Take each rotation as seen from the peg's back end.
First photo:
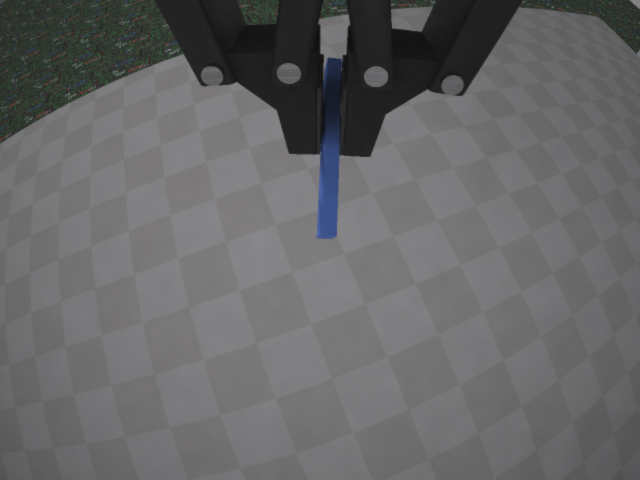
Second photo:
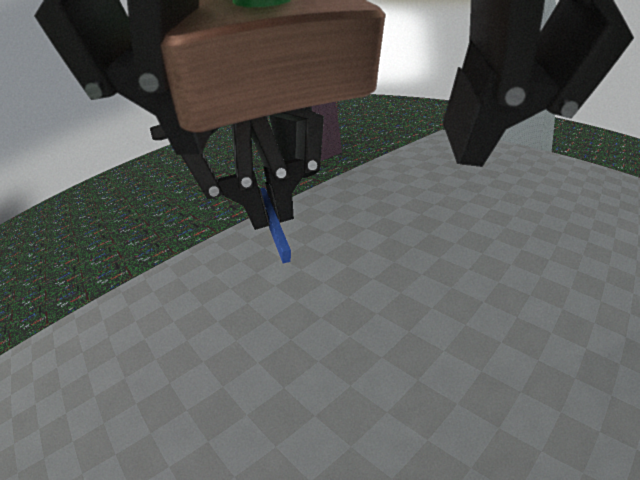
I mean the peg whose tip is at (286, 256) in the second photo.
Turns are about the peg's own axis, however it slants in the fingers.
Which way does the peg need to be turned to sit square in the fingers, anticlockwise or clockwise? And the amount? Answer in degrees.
Clockwise, 7°
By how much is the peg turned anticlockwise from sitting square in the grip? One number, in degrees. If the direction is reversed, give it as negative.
+7
